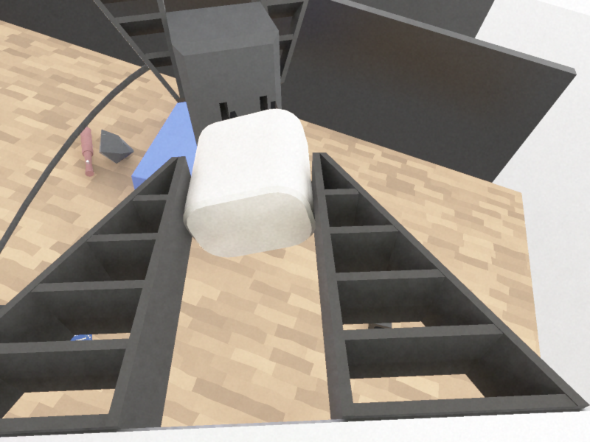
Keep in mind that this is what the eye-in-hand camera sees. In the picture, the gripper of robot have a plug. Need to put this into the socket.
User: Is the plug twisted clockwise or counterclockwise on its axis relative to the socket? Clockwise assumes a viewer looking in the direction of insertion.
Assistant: counterclockwise
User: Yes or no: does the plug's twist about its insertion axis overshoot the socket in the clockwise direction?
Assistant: No
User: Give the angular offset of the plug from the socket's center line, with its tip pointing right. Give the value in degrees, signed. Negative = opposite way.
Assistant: 14
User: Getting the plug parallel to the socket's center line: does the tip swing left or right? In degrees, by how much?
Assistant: 14° left
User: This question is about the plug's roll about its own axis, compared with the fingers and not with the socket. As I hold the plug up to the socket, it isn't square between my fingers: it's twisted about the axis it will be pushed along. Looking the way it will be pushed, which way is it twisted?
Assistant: Counterclockwise
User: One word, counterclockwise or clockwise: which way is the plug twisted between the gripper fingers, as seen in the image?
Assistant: counterclockwise
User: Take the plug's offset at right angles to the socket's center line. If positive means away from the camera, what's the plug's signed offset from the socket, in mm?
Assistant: -0.8 mm
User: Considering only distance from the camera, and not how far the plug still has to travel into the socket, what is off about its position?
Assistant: It is too close to the camera
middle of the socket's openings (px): (244, 109)
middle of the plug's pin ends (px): (256, 114)
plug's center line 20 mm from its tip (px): (254, 156)
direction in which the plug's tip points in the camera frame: [-0.04, -0.75, 0.66]
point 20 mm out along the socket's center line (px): (258, 147)
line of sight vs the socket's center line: 33°
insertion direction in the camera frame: [-0.29, -0.72, 0.63]
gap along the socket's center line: 6.0 mm
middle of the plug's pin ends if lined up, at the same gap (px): (248, 119)
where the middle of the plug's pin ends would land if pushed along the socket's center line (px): (251, 104)
